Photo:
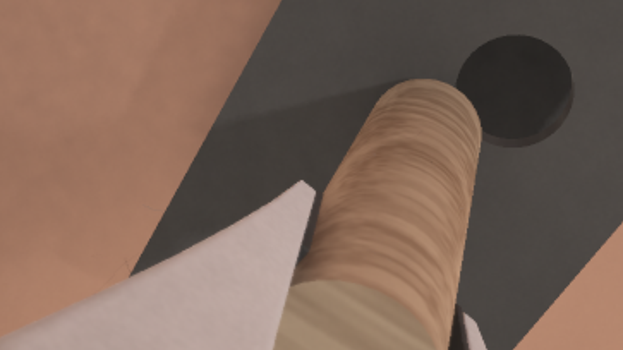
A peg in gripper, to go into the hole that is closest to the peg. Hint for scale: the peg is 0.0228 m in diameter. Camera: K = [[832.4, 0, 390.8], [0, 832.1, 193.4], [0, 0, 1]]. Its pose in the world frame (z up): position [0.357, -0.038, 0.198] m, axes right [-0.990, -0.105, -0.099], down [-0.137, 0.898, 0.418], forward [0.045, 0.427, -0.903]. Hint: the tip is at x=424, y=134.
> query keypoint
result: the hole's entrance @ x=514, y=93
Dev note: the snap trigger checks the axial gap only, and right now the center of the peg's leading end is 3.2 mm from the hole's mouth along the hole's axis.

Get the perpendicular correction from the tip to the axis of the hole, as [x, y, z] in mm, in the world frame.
[-16.5, -9.9, 0.0]
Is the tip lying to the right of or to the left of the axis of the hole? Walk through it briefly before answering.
Tip at x=424, y=134, hole at x=514, y=93
Gap along the axis ≈ 3.2 mm
Pushed straight in, it lands at x=425, y=128
Its miss has a component of 87.1 px to the left
Scale that way ≈ 5.0 px/mm
Offset = 87.1 / 5.0 = 17.4 mm
Answer: left
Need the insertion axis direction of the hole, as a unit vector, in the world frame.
[0.00, 0.00, -1.00]
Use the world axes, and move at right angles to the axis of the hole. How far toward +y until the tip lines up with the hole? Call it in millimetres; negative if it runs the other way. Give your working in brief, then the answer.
Move to the right ≈ 17.4 mm, along [-0.99, -0.10, 0.00]
Move further from the camera ≈ -8.2 mm, along [-0.10, 0.99, 0.00]
y: 17.4 × -0.1 + -8.2 × 0.99 = -9.9 mm
Answer: -9.9
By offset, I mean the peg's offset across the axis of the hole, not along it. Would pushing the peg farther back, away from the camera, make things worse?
Yes
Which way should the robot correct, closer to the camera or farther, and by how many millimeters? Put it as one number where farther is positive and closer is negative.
-8.2 mm
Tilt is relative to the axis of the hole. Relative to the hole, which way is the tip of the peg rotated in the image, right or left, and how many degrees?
Right, 3 degrees
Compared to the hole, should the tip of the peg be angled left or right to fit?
Left.
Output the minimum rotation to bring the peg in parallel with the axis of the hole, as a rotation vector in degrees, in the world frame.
[-2, -3, 0]
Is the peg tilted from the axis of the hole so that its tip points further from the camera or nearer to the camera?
further
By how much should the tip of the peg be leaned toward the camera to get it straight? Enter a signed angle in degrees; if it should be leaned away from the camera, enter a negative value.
2°
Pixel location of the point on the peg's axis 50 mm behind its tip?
x=385, y=242
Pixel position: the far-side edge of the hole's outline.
x=510, y=147
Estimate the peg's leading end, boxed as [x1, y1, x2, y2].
[368, 78, 481, 186]
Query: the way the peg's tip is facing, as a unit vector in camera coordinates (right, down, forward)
[0.15, -0.38, 0.91]
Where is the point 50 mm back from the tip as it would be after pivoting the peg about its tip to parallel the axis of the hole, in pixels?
x=402, y=255
